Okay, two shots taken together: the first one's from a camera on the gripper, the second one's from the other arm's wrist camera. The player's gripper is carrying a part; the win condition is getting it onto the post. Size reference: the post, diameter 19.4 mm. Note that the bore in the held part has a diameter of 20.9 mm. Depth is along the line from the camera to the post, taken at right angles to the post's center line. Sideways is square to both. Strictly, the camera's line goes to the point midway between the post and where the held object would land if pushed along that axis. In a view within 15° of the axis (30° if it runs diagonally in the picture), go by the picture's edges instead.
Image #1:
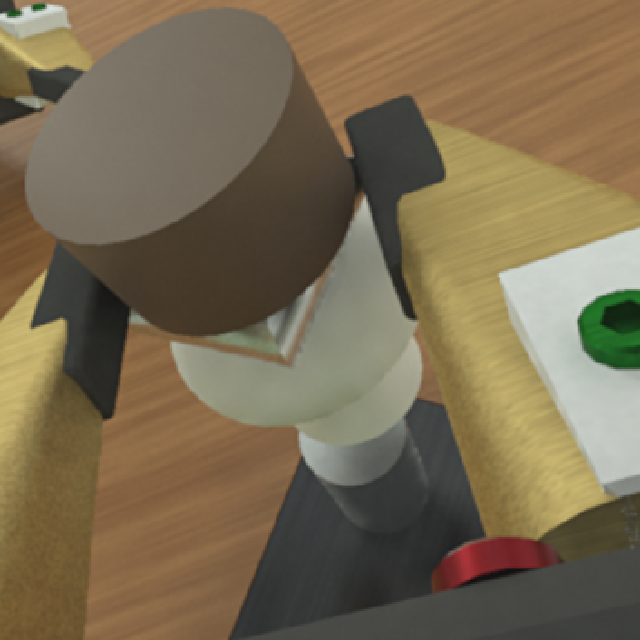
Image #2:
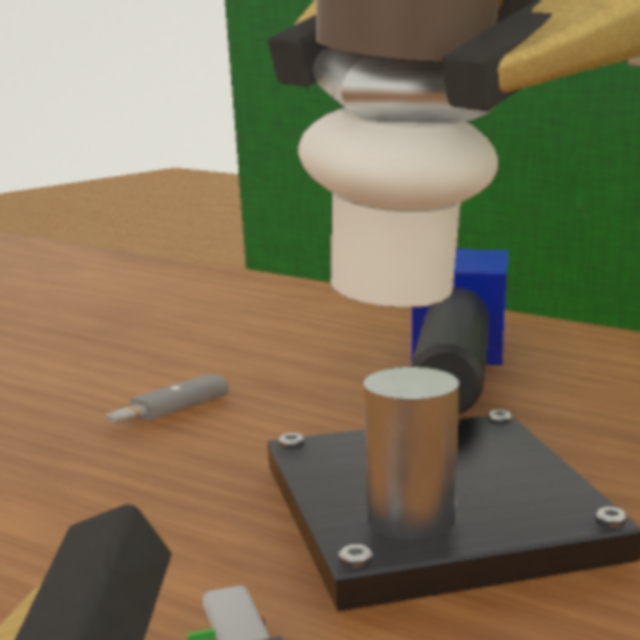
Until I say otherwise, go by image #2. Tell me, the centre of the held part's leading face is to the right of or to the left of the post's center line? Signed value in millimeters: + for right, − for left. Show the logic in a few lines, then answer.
Lower end at [391, 286], post at [411, 382]
Gap along the axis ≈ 19.2 mm
Pushed straight on, it lands at [392, 379]
Its miss has a component of 18.3 px left
Scale that way ≈ 4.87 px/mm
Offset = 18.3 / 4.87 = 3.8 mm
Final answer: -3.8
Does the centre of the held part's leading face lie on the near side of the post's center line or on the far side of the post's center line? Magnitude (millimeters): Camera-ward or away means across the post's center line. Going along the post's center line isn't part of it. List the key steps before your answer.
Image #2: lower end at [391, 286], post at [411, 382]
Image #1: lower end at [348, 375], post at [351, 432]
Let g be the gap along the axis, d the offset away from image #2's camera, and s the offset to the right in image #2
s ≈ -3.8 mm
In image #2 it looks 18.7 mm out along the axis: 0.95 g + 0.32 d = 18.7
In image #1 it looks 8.0 mm out along the axis: 0.41 g - 0.82 d - 0.39 s = 8.0
Solving: g = 19.1 mm, d = 1.6 mm
Final answer: Far side, 1.6 mm
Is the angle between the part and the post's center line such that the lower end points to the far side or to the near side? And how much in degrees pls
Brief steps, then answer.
If it were straight, the part would be seen about 77° from end-on
It's seen about 71° from end-on
Its back end leans 77 - 71 = 6° to the near side, so its lower end points to the far side
Final answer: Far side, 6°
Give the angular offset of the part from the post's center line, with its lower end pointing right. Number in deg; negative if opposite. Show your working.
Lower end at [391, 286]
30 mm back along its center line: [400, 122]
If it were straight, that would be at [389, 120]
The difference has a component of 10.9 px right
At about 5.53 px/mm, that's 10.9 / 5.53 = 2.0 mm
Its back end leans asin(2.0 / 30) = 4° that way, so its lower end points left
Final answer: -4
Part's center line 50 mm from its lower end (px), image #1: [200, 181]
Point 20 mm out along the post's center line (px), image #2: [410, 283]
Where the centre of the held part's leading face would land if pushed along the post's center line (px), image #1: [371, 421]
